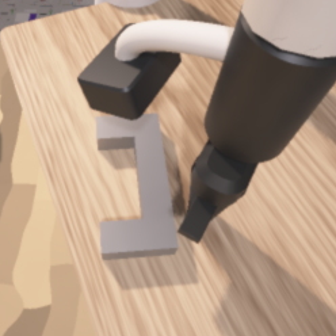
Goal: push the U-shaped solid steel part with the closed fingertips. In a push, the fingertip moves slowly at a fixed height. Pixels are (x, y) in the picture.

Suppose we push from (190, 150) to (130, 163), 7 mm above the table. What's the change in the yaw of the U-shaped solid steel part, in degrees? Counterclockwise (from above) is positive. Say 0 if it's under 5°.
28
